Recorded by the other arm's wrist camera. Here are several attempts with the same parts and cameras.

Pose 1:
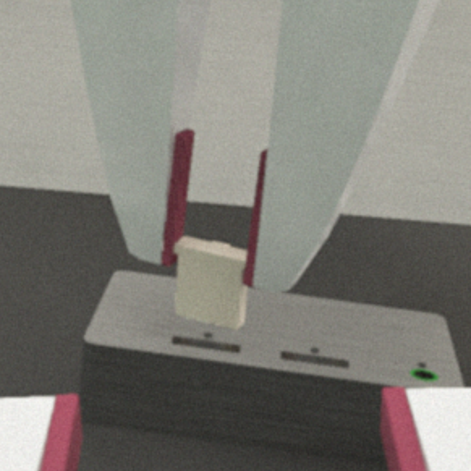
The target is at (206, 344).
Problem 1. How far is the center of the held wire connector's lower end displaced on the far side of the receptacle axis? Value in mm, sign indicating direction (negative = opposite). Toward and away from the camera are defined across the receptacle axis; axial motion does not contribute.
0
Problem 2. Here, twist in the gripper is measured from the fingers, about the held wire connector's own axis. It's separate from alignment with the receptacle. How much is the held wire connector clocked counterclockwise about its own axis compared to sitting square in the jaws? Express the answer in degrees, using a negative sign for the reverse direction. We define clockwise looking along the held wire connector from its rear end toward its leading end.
0
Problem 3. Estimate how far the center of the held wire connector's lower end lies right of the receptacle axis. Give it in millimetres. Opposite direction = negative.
0
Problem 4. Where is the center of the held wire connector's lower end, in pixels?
(209, 318)

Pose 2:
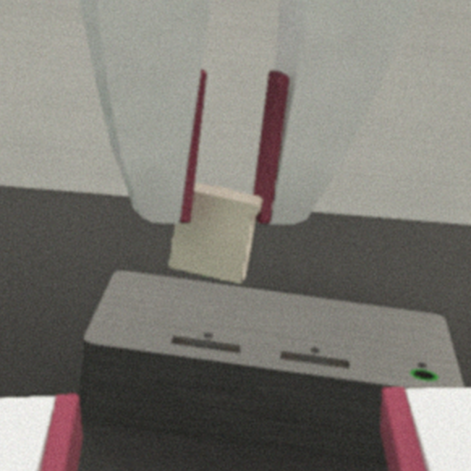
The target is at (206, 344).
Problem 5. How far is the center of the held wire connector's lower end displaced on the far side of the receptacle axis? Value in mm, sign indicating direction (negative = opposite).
-20
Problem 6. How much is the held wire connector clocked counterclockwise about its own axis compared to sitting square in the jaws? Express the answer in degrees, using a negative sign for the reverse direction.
-32
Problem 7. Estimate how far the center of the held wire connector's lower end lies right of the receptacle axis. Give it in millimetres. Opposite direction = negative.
-2
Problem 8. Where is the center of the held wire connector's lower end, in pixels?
(206, 272)

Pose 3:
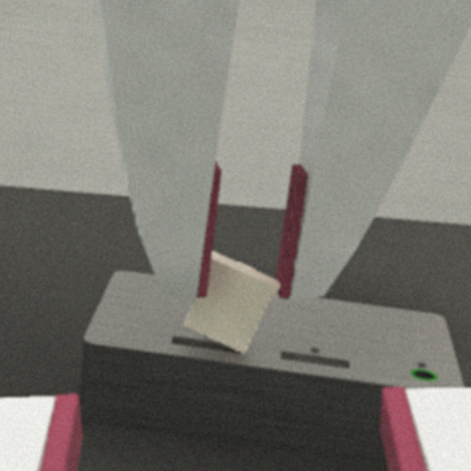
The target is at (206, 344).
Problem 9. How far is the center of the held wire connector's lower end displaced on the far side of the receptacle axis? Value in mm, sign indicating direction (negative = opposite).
0
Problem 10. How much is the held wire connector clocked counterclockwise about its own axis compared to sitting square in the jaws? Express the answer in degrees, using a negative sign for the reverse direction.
-23
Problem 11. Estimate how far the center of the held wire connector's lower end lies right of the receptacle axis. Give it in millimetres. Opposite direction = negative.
2
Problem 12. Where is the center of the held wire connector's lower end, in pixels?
(215, 337)

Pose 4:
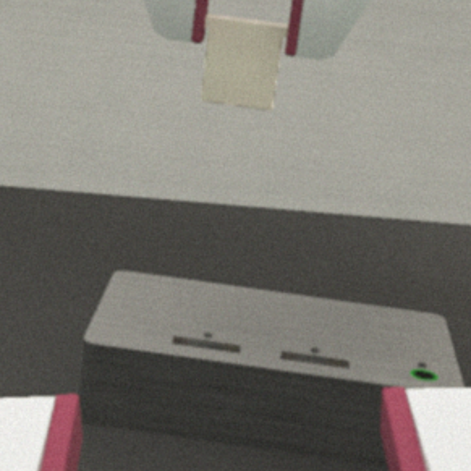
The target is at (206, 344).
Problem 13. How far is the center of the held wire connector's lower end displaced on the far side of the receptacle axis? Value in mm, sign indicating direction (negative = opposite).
0
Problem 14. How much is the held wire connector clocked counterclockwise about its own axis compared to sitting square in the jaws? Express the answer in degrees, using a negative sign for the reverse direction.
0
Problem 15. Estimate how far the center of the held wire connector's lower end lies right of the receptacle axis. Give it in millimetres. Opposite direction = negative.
0
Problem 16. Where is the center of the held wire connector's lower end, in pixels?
(236, 104)

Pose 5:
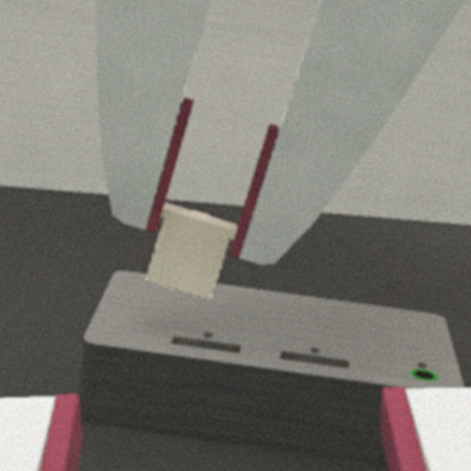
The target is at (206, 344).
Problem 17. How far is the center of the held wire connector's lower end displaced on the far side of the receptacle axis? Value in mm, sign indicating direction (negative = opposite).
5
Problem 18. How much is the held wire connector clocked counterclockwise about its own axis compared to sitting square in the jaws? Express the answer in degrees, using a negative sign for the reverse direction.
0
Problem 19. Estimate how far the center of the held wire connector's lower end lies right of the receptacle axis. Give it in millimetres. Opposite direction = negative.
-8
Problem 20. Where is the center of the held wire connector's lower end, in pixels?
(178, 287)

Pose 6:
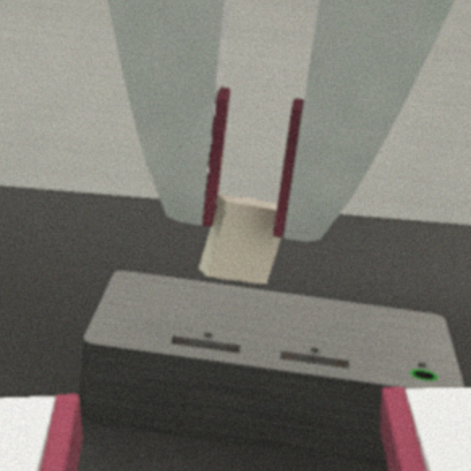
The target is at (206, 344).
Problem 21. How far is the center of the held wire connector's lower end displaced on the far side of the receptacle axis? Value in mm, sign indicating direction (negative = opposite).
-2
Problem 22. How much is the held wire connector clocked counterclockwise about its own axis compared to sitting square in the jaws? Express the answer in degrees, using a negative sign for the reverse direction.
31
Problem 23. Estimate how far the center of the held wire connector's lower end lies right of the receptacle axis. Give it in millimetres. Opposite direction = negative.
4
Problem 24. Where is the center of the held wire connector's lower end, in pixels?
(232, 277)
